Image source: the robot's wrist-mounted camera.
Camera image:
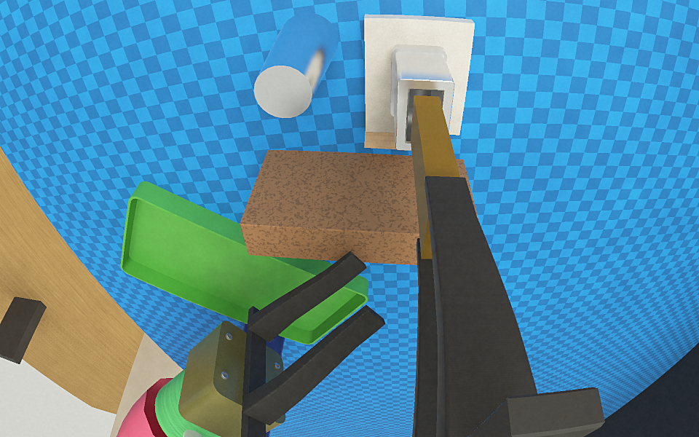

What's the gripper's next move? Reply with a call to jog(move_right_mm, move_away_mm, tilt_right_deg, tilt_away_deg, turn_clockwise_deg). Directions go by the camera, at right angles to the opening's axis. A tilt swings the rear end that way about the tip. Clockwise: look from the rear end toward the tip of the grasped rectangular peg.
jog(-0.1, -1.0, 0, 0, 0)
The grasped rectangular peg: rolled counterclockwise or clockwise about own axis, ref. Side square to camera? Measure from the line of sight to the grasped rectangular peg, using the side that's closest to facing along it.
clockwise
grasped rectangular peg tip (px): (424, 119)
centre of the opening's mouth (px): (423, 117)
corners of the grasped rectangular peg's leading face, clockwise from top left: (413, 95), (439, 96), (434, 141), (410, 140)
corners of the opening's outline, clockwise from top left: (409, 89), (442, 91), (436, 143), (406, 142)
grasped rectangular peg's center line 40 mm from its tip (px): (432, 163)
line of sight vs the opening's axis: 30.3°
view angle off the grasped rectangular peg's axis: 30.6°
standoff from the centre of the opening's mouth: 0.2 mm
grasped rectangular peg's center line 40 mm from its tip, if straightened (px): (431, 163)
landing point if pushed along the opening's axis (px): (424, 119)
